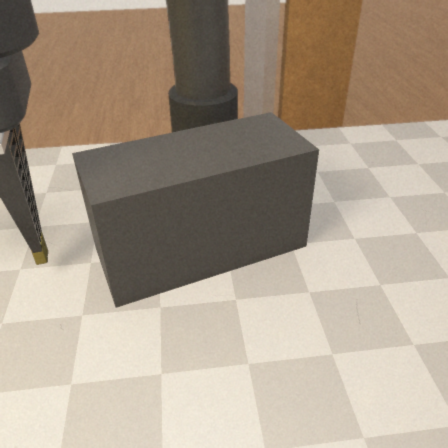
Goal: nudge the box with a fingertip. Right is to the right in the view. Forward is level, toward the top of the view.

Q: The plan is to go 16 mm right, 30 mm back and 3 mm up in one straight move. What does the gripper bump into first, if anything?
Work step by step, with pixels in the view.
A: Path of the gripper's tip: (42, 257) to (50, 284)
Height above the table: 15 mm to 19 mm
Nothing is in the way.
Answer: Nothing
